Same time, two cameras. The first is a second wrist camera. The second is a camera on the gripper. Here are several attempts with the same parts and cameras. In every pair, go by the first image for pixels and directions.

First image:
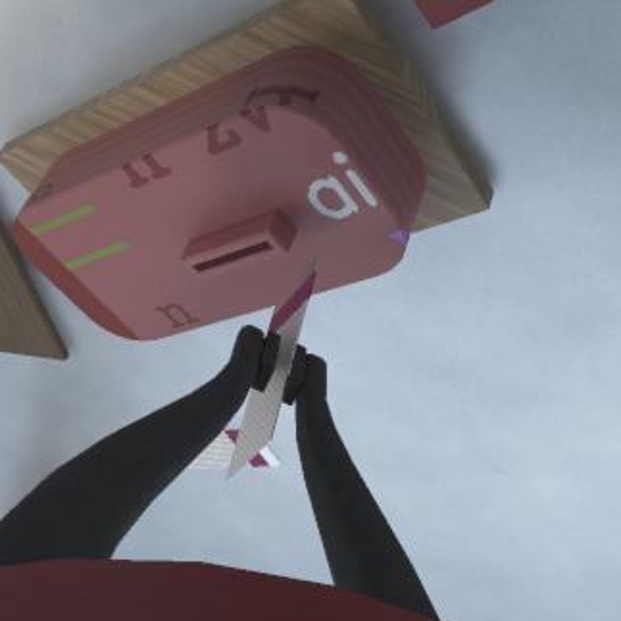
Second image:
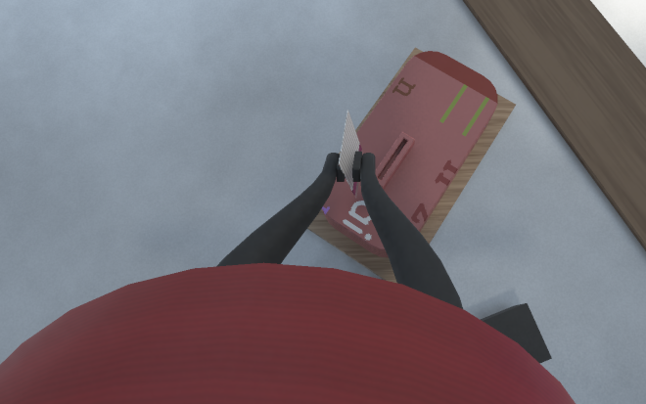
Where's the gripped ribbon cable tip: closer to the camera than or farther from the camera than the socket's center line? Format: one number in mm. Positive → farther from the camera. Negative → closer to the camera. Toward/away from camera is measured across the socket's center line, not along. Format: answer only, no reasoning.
-6.8
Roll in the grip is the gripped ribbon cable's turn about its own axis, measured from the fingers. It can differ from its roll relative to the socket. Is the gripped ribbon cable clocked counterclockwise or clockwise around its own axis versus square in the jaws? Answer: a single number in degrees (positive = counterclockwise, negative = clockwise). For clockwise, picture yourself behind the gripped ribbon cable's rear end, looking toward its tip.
-8
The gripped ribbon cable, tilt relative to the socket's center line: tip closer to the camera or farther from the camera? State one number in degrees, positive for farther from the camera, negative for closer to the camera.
-1
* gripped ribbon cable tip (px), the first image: x=297, y=278
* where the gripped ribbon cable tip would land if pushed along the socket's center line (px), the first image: x=304, y=262
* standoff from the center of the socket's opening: 3.9 mm

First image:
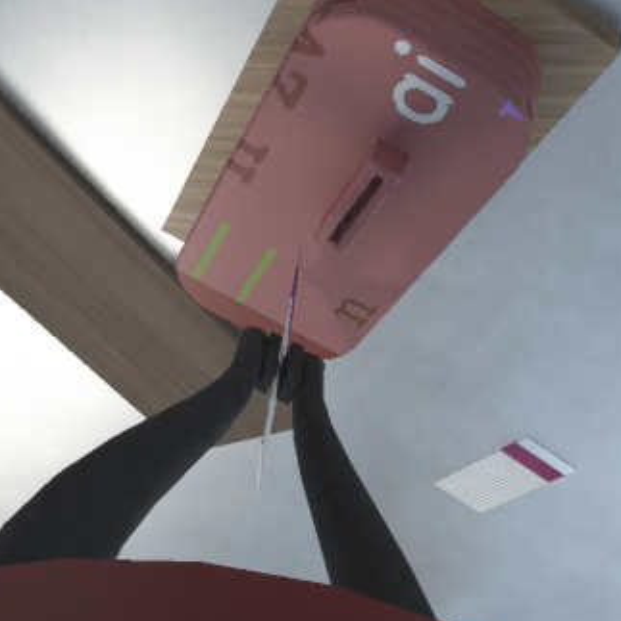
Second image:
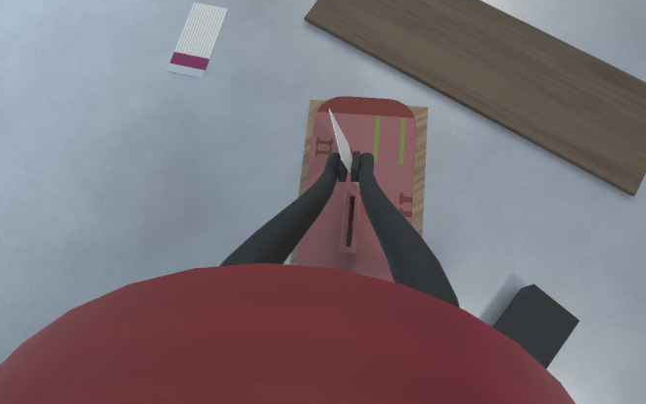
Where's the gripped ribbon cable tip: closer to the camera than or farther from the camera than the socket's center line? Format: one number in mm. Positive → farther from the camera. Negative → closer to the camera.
14.2
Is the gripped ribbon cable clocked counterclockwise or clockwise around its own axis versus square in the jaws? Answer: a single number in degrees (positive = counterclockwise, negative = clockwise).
14
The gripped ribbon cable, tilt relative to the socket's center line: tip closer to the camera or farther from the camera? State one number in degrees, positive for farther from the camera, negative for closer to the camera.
-4
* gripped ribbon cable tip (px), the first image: x=298, y=277
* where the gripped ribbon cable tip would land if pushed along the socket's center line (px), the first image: x=307, y=255
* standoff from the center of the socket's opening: 5.6 mm

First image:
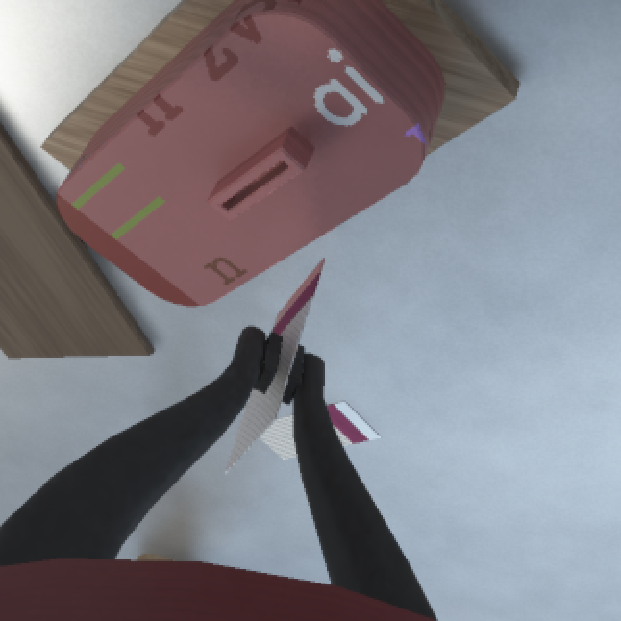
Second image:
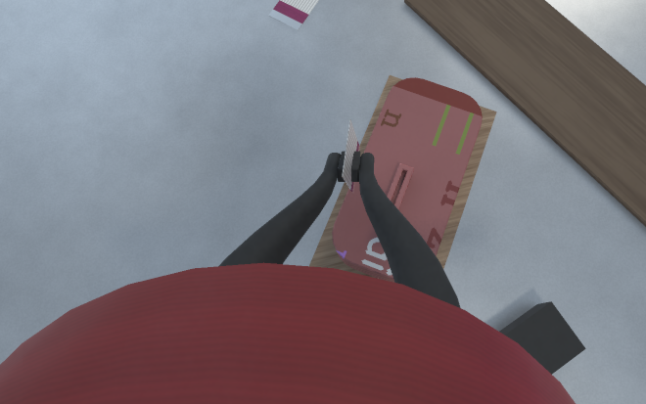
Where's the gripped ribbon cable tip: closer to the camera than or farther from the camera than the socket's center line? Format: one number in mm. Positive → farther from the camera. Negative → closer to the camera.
5.3
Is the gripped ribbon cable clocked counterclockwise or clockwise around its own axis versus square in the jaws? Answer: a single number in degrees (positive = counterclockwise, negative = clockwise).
-7
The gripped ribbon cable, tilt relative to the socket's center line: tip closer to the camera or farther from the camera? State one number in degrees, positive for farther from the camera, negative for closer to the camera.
8
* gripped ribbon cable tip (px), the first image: x=300, y=287
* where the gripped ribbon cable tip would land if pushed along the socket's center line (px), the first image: x=319, y=239
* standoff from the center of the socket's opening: 12.2 mm

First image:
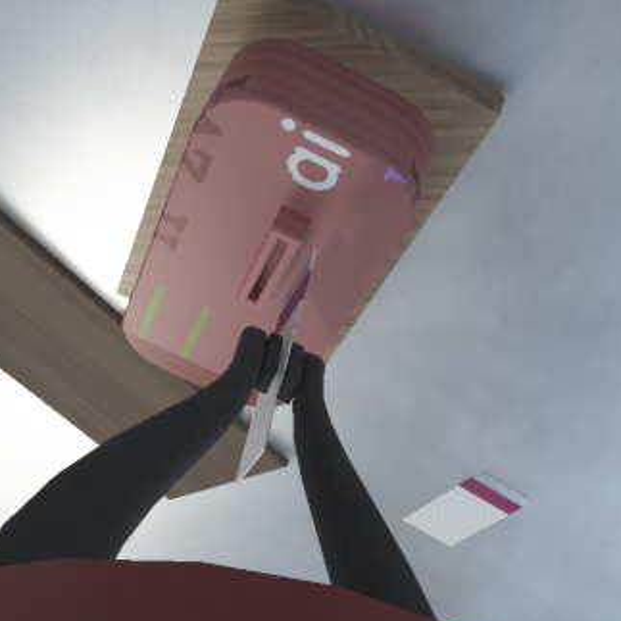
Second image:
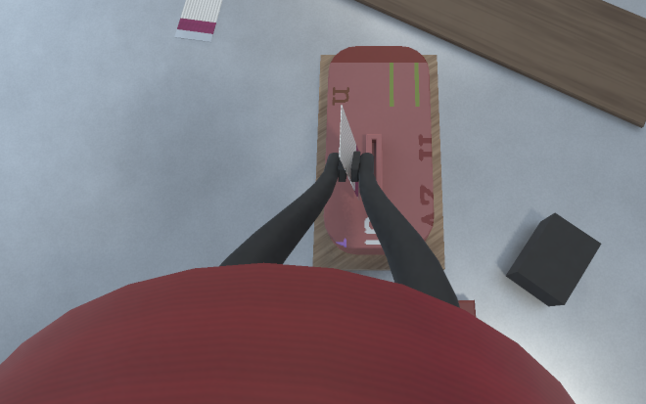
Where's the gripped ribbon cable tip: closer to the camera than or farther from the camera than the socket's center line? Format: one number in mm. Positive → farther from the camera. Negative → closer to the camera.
-6.1
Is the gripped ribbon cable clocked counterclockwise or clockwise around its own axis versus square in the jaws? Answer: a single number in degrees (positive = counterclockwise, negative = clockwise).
0
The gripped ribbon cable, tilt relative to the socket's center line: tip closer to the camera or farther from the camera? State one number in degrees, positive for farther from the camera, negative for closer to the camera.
-7
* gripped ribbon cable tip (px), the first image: x=299, y=275
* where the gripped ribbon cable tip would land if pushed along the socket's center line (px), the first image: x=304, y=263
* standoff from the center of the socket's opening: 3.0 mm

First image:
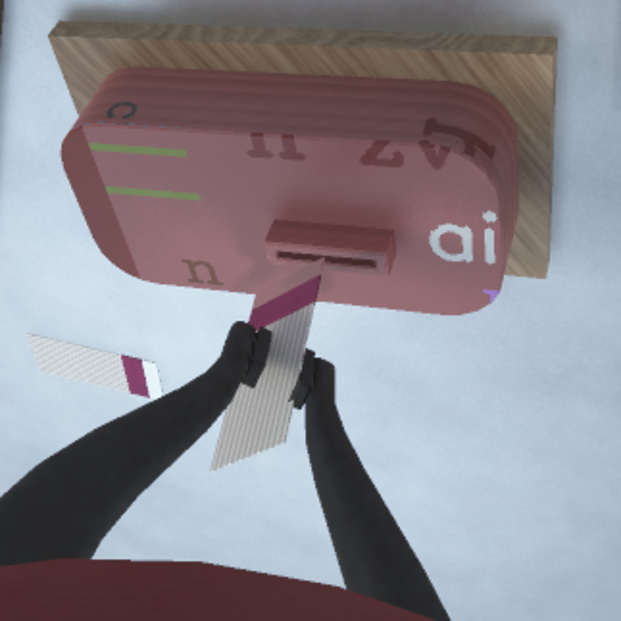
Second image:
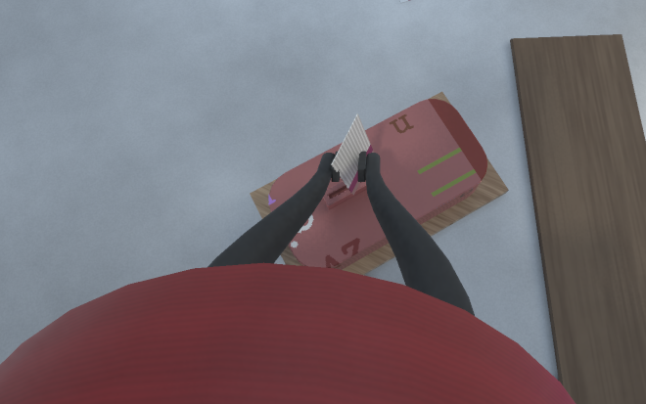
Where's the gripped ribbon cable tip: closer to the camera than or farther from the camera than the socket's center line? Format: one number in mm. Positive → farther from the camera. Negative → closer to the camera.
2.1
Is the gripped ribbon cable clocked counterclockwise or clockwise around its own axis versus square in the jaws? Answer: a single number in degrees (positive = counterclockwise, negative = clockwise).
-26
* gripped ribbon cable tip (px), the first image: x=289, y=276
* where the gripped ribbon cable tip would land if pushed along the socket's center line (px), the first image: x=297, y=257
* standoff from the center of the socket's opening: 4.8 mm

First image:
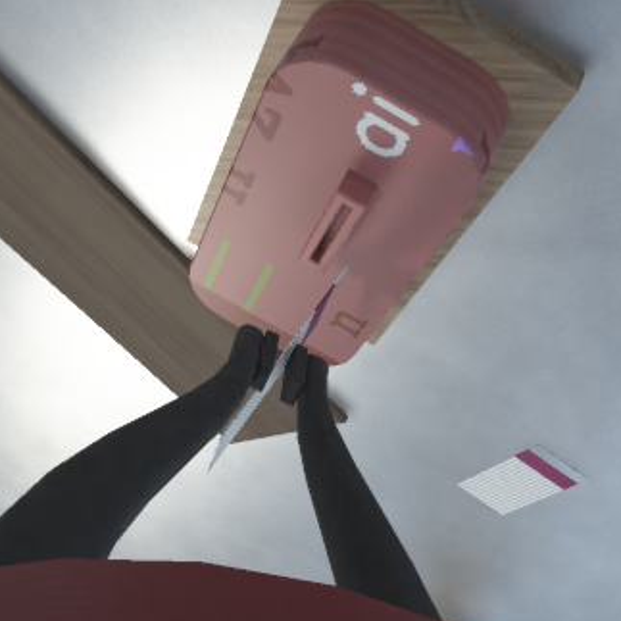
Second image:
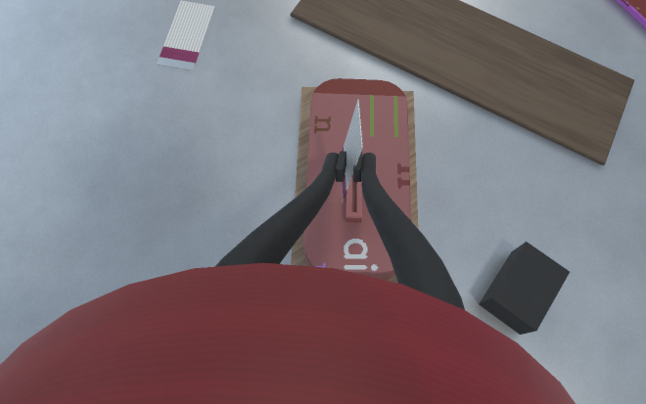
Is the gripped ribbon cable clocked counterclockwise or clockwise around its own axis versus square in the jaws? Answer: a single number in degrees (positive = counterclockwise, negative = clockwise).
5
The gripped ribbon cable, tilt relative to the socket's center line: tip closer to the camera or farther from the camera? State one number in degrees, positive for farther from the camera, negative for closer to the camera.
-7
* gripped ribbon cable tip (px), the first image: x=335, y=290
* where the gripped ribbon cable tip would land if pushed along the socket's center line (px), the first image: x=358, y=246
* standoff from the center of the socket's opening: 10.9 mm
